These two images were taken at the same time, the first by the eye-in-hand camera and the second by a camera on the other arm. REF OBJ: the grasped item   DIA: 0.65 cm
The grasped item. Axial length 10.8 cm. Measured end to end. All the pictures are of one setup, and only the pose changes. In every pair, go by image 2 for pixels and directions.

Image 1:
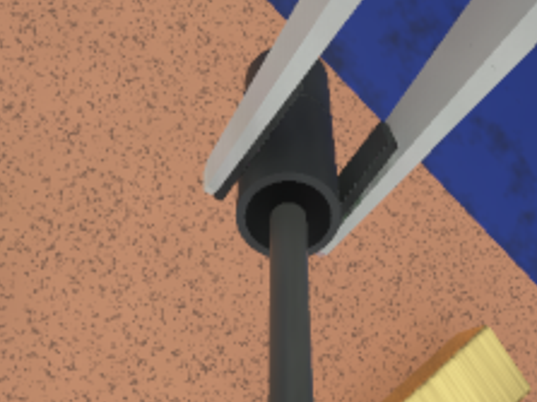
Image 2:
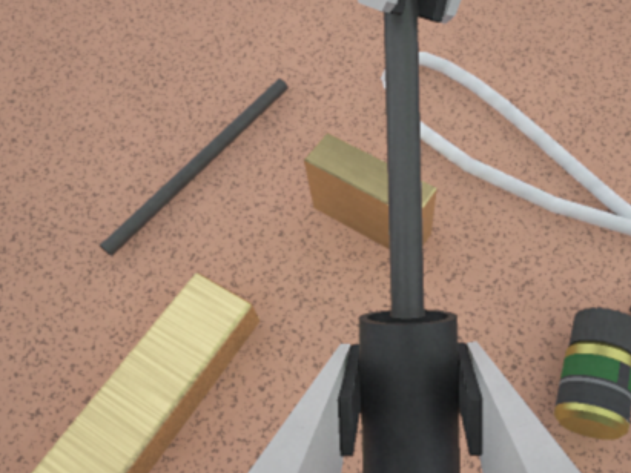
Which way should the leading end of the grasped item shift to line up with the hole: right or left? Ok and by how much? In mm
0 mm

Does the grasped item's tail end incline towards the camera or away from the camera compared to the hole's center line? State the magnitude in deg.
0°

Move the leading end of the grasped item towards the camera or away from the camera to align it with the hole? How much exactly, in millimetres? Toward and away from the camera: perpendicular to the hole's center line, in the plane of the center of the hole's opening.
0 mm

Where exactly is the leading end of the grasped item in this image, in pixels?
(407, 315)

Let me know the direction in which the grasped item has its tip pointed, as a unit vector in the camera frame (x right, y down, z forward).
[0.03, 1.00, 0.06]

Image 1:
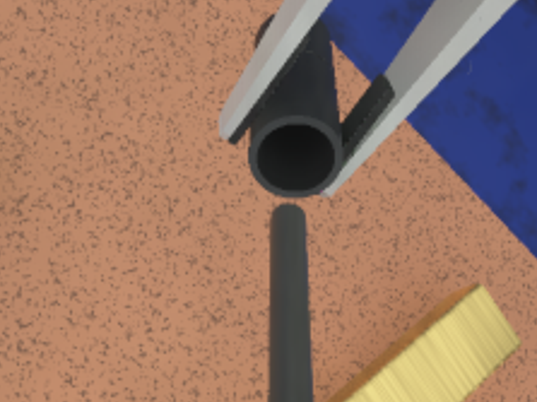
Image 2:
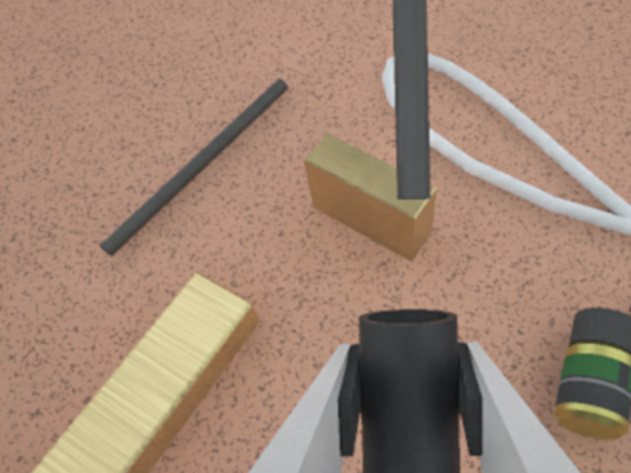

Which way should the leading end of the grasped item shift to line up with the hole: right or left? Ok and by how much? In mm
left, 2 mm

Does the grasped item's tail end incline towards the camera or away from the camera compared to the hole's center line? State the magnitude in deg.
0°

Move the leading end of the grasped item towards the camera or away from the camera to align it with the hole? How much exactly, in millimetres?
towards, 1 mm

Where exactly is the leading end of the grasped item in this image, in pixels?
(414, 199)

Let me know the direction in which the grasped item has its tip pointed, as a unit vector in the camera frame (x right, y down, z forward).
[0.03, 1.00, 0.06]

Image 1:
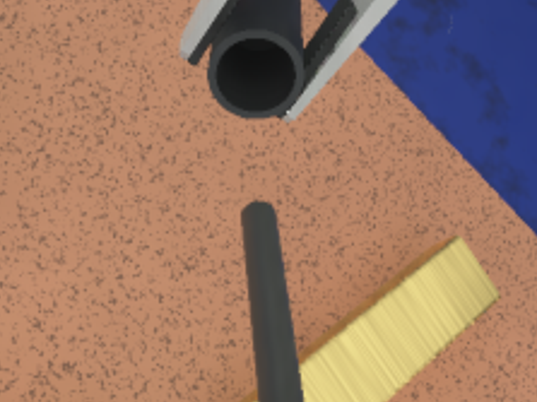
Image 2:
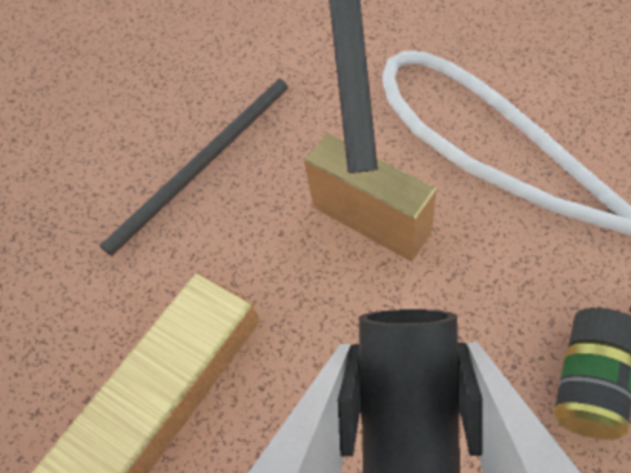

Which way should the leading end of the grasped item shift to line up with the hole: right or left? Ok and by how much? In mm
right, 8 mm

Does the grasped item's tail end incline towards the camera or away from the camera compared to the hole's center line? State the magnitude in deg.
towards, 2°

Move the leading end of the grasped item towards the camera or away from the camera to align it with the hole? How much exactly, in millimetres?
towards, 11 mm

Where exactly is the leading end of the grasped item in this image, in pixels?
(362, 171)

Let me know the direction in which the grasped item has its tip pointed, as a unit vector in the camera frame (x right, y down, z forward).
[0.10, 0.99, 0.09]
